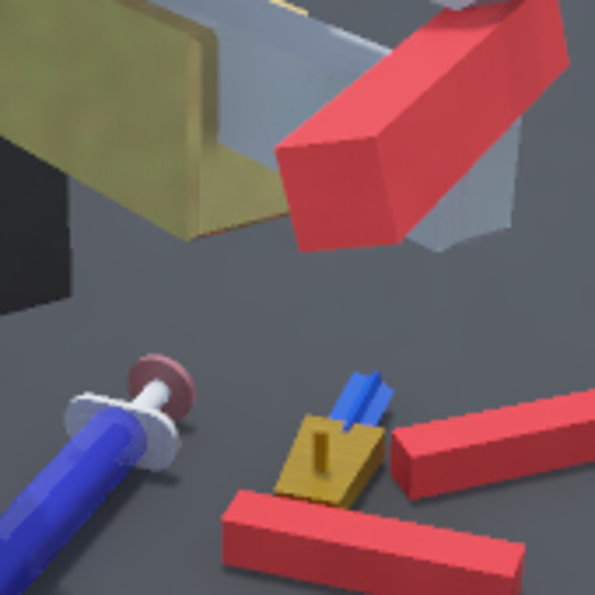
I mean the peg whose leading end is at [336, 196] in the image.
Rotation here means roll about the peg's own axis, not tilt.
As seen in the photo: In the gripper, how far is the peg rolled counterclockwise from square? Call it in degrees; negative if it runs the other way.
17
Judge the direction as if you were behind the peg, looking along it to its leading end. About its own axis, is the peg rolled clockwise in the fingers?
yes
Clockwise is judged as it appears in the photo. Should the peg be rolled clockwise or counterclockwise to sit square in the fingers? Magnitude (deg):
17° clockwise
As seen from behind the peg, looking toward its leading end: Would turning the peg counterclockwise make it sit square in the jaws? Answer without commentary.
yes
